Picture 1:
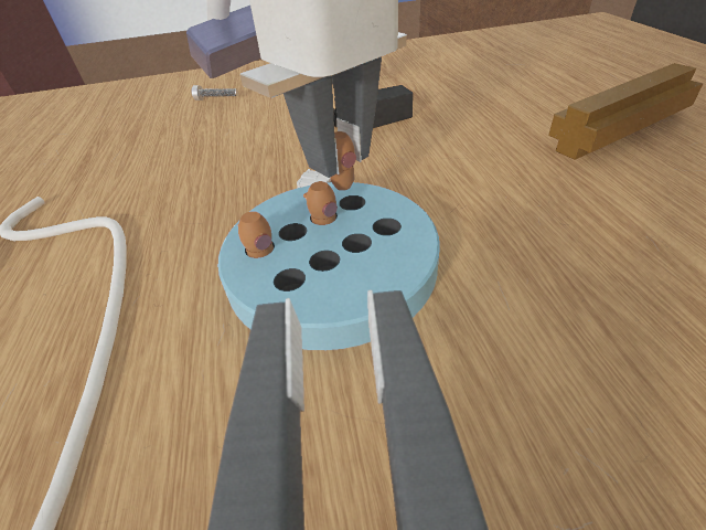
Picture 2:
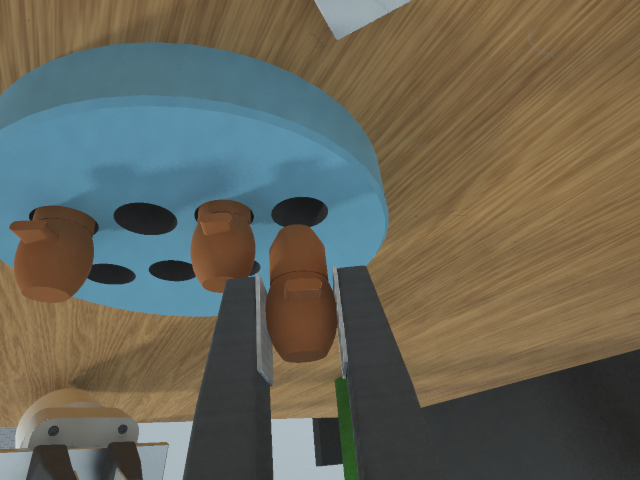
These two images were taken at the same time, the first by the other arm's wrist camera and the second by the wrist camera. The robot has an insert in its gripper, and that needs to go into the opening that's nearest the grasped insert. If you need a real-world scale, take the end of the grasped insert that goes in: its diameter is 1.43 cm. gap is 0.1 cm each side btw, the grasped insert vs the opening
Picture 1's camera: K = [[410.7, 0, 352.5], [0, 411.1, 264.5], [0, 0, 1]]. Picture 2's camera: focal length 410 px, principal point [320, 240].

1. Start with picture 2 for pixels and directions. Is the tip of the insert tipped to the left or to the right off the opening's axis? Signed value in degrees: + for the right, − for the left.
0

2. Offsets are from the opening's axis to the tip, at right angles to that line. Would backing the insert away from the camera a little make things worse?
No

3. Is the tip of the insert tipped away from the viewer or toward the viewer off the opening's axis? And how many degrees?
0°

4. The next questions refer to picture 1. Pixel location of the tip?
[343, 186]

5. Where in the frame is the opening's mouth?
[352, 202]

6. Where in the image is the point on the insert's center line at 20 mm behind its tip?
[340, 155]

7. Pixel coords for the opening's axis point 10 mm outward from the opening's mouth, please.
[351, 188]

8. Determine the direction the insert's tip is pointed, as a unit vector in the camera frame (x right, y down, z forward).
[0.07, 0.73, 0.68]

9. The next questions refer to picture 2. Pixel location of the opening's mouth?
[299, 213]

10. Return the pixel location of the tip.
[295, 233]

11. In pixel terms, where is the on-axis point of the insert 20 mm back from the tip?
[301, 305]

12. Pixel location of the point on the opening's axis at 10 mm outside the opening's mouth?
[302, 244]

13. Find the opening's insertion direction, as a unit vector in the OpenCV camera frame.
[-0.09, -0.86, 0.50]

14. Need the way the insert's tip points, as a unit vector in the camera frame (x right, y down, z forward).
[-0.09, -0.86, 0.50]

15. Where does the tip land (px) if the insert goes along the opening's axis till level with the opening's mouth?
[293, 203]

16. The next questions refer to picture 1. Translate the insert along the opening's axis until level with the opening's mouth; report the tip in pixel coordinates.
[344, 200]

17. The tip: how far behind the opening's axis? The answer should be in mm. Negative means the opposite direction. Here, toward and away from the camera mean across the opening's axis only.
3.4

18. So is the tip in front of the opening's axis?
No

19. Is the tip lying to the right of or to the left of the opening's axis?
Left

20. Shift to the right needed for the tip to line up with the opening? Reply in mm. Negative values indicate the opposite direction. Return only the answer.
4.5
